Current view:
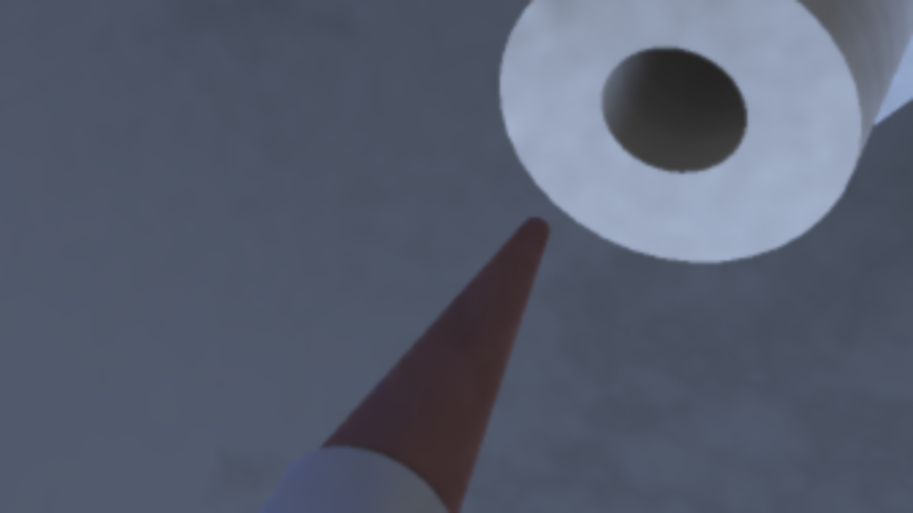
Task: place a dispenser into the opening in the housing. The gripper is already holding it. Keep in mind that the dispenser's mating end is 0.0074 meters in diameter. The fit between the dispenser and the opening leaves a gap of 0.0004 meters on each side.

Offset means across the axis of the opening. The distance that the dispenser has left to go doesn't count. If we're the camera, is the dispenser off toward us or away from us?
away from us
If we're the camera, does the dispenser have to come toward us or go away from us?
toward us
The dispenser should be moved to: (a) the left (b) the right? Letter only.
b
